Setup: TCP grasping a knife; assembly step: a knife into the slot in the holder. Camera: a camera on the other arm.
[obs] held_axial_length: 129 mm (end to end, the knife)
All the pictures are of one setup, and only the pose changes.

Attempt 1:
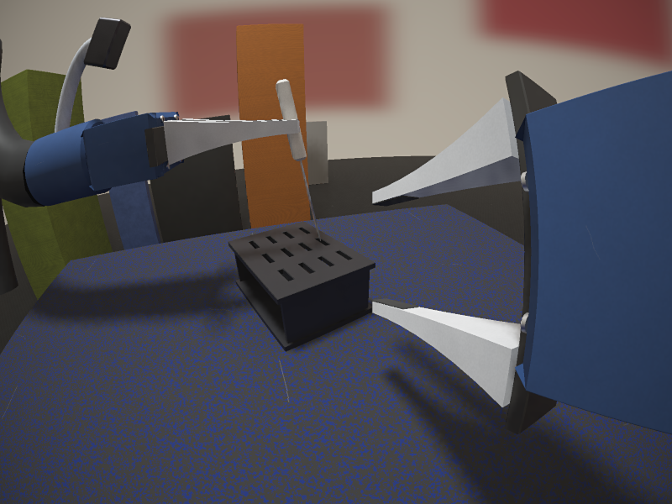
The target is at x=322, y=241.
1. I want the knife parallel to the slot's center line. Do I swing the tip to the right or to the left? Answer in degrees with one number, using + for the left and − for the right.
11
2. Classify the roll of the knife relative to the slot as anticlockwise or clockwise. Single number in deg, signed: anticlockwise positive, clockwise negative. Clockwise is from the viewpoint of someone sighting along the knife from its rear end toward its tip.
-23
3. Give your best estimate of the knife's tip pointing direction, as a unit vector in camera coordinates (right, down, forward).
[0.20, 0.88, 0.42]

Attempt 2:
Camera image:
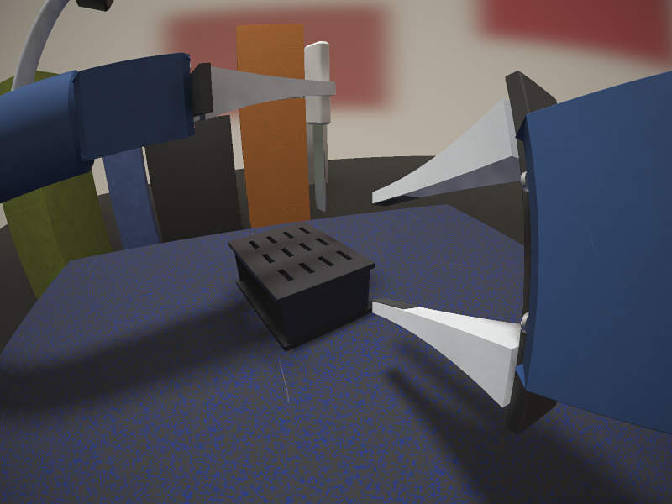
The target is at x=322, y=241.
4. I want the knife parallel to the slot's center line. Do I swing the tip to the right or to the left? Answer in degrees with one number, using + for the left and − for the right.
0
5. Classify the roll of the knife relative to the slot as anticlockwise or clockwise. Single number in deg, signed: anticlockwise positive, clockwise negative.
0
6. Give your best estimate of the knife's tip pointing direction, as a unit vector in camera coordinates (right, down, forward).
[0.02, 0.89, 0.45]

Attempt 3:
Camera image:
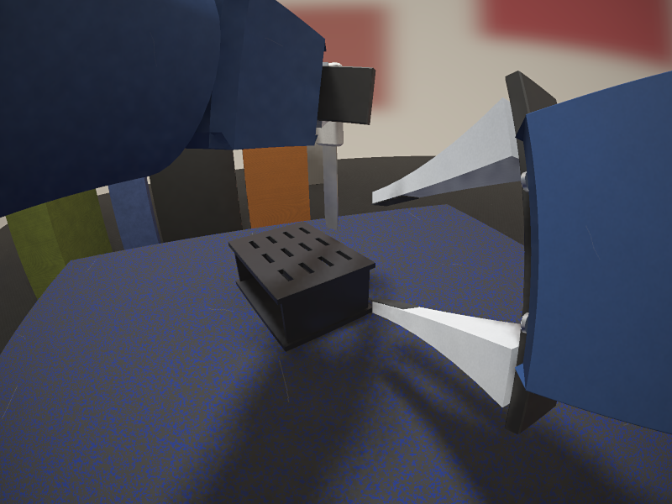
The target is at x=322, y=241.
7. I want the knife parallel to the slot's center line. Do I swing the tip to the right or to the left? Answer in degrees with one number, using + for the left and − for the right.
0
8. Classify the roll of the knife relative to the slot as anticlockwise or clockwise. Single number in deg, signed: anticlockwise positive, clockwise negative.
10
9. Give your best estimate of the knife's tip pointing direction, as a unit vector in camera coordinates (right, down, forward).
[0.02, 0.90, 0.44]

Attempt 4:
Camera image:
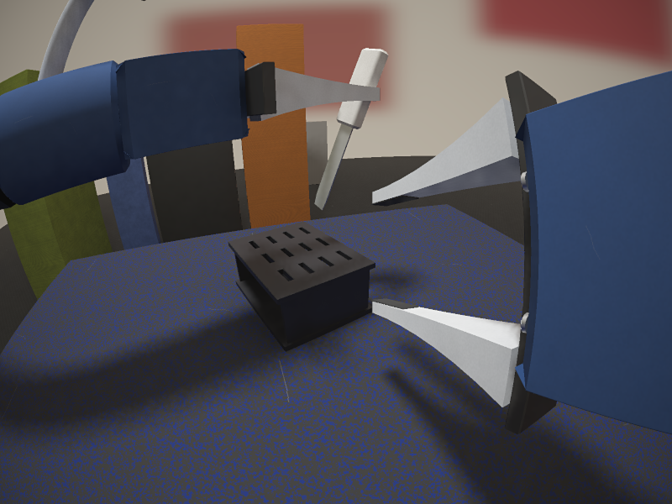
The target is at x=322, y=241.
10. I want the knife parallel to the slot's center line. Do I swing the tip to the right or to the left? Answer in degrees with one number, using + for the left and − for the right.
-20
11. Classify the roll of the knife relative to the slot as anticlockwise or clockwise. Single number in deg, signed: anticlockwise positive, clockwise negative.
0
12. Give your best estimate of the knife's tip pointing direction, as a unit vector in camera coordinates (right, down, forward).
[-0.33, 0.85, 0.42]
